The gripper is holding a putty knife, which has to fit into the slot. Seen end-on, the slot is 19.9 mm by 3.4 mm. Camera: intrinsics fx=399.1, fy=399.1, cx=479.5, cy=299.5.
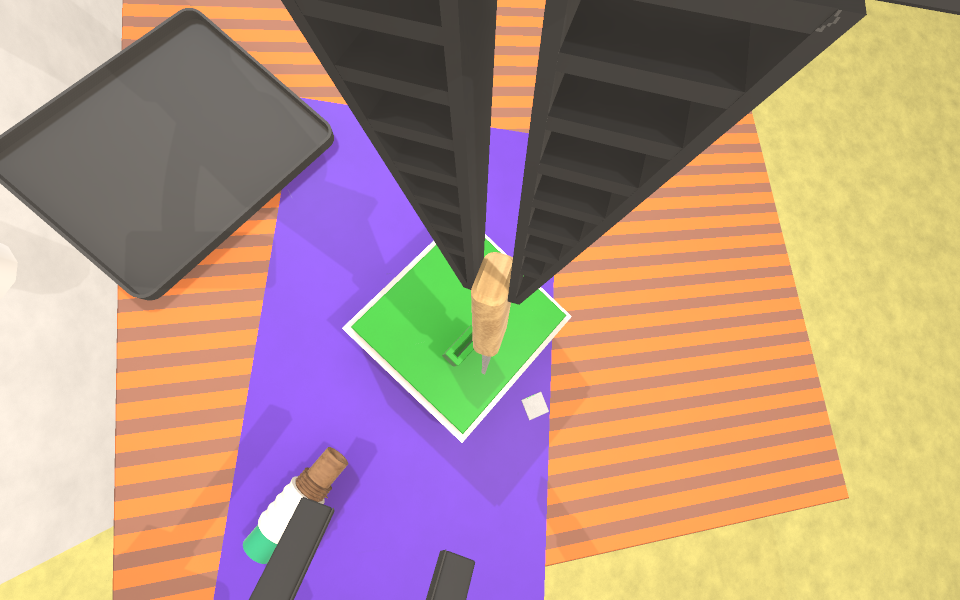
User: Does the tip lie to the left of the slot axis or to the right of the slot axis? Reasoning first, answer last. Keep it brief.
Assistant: Tip at [488, 362], slot at [467, 343]
Gap along the axis ≈ 4.9 mm
Pushed straight in, it lands at [486, 363]
Its miss has a component of 19.6 px to the right
Scale that way ≈ 1.63 px/mm
Offset = 19.6 / 1.63 = 12.0 mm
Answer: Right
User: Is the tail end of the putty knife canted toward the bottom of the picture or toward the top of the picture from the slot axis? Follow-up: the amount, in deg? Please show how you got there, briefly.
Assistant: Tip at [488, 362]
50 mm back along its center line: [490, 332]
If it were straight, that would be at [507, 360]
The difference has a component of 29.0 px toward the top of the picture
At about 2.1 px/mm, that's 29.0 / 2.1 = 13.8 mm
Its tail end leans asin(13.8 / 50) = 16° that way, so its tip points toward the bottom of the picture
Answer: Up, 16°
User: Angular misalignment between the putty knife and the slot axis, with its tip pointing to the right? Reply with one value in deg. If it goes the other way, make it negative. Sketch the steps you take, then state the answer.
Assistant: Tip at [488, 362]
50 mm back along its center line: [490, 332]
If it were straight, that would be at [507, 360]
The difference has a component of 15.3 px to the left
At about 2.05 px/mm, that's 15.3 / 2.05 = 7.5 mm
Its tail end leans asin(7.5 / 50) = 9° that way, so its tip points to the right
Answer: 9
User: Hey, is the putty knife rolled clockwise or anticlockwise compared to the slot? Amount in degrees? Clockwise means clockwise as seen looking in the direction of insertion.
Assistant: Anticlockwise, 22°
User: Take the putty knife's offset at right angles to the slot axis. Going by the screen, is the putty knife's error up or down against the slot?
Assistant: The error is down on the screen.
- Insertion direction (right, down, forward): [-0.16, 0.17, 0.97]
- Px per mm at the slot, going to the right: 1.6
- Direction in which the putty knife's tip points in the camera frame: [0.00, 0.44, 0.90]
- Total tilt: 18°
